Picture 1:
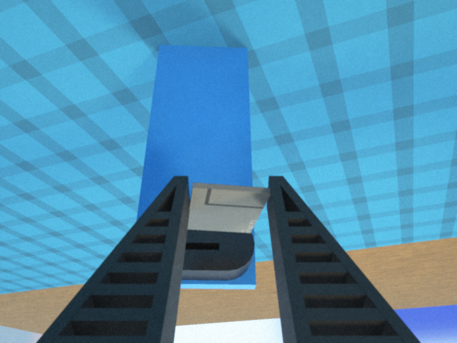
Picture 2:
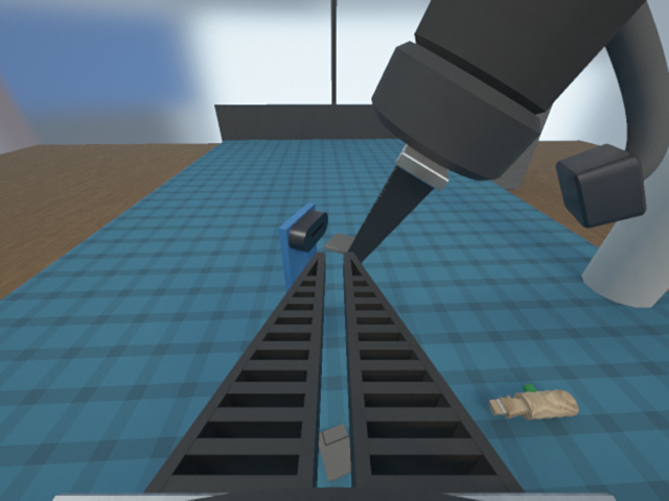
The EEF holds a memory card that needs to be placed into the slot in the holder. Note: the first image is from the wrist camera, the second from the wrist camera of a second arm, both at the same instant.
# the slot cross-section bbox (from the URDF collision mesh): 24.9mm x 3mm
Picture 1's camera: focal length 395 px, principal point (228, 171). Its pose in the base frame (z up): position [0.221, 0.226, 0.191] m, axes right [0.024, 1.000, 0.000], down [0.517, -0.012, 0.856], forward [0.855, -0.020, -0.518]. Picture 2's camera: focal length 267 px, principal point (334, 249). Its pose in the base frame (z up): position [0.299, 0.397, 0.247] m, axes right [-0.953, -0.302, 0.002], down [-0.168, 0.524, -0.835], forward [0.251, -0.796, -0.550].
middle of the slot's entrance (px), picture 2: (317, 229)
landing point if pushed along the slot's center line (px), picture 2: (312, 236)
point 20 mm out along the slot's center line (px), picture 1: (186, 226)
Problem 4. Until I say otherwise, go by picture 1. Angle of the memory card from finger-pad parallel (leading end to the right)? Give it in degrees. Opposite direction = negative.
-9
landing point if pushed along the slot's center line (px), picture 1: (217, 244)
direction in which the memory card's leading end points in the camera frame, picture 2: [-0.89, -0.25, 0.39]
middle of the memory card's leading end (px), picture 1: (218, 228)
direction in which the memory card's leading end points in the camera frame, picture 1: [-0.15, 0.51, 0.85]
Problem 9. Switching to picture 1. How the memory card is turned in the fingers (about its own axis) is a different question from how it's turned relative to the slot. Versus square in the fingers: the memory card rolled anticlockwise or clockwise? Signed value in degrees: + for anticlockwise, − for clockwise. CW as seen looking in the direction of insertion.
0
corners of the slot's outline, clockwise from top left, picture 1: (158, 242), (219, 243), (219, 250), (157, 249)
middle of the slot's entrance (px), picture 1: (188, 246)
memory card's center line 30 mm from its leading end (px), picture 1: (231, 190)
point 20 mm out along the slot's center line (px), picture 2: (339, 233)
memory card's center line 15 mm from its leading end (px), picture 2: (347, 244)
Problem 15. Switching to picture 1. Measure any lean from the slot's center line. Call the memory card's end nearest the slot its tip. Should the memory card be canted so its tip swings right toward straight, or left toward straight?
Right
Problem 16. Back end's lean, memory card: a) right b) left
a
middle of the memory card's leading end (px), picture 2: (330, 240)
